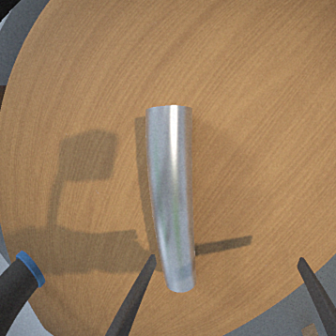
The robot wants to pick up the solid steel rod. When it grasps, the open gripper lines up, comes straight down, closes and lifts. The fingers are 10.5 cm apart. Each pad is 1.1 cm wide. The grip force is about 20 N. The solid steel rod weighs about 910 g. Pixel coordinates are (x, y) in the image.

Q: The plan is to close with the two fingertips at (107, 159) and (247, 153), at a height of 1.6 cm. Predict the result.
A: It swings in the fingers, since they grip too far from its center of mass.
